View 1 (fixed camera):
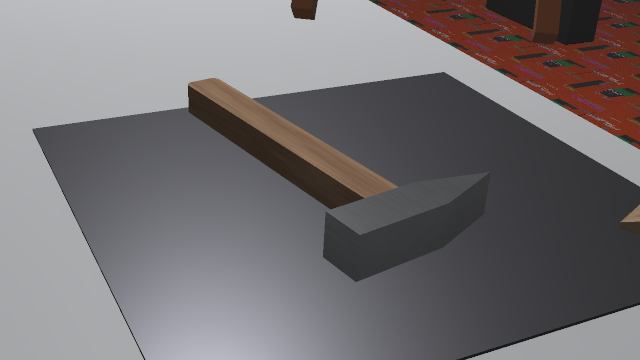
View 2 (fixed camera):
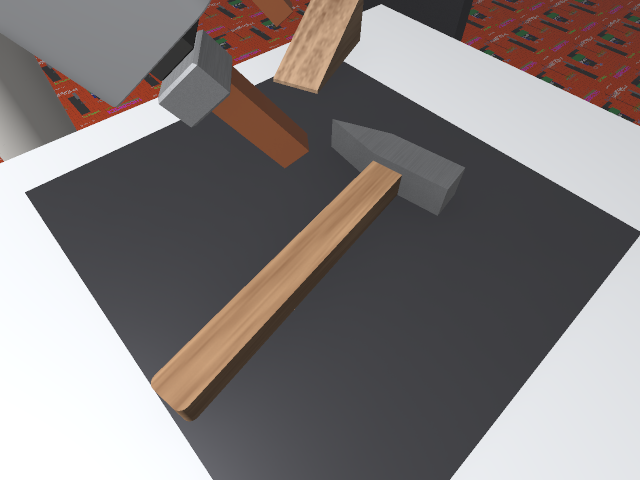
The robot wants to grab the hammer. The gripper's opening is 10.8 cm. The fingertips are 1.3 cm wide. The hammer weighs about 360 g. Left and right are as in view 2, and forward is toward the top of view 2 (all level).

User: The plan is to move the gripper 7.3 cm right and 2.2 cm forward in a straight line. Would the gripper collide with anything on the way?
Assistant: No
